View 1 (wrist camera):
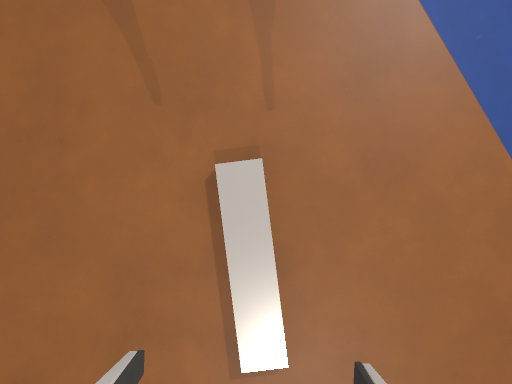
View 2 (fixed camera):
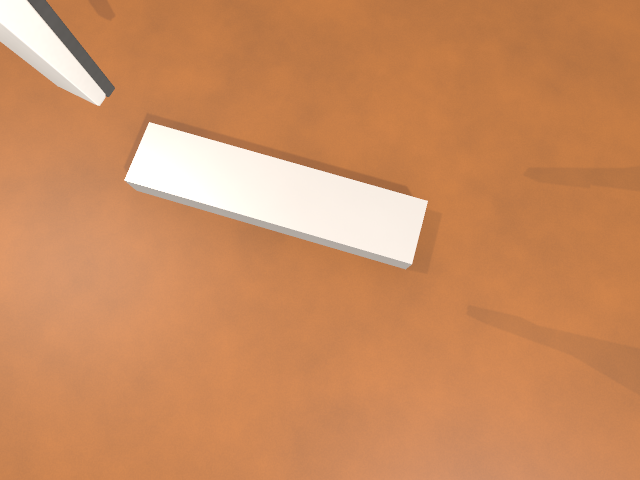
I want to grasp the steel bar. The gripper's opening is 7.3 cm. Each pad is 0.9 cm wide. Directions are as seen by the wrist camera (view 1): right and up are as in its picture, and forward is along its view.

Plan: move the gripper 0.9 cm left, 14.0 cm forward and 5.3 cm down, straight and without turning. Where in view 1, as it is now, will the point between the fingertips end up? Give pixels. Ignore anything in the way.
(240, 346)

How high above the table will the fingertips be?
3.2 cm

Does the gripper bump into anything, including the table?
No
